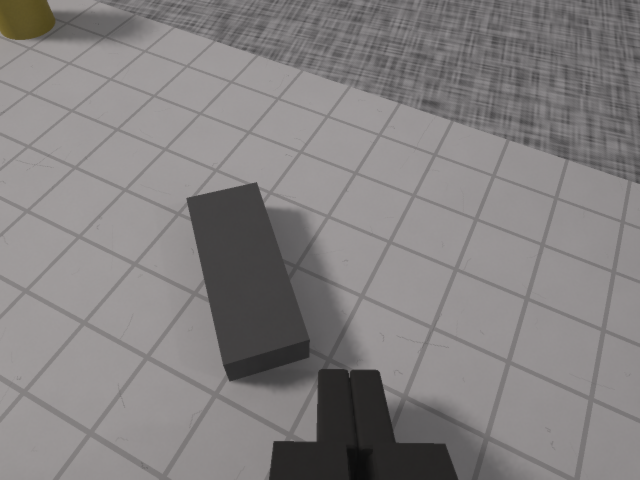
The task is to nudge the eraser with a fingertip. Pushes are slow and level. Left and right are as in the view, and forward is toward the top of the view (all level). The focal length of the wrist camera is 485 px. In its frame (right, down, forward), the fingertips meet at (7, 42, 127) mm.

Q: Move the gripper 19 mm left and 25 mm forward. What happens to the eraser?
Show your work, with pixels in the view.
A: The push goes from (347, 402) to (278, 314).
In the view, it goes mostly up.
The center of mass is at (244, 273).
The push's line passes through the center of mass.
Pushing up, through the center of mass, slides it with almost no turn.
Answer: It slides along with almost no turn.

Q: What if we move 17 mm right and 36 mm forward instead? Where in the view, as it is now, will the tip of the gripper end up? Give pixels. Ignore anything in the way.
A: (399, 284)
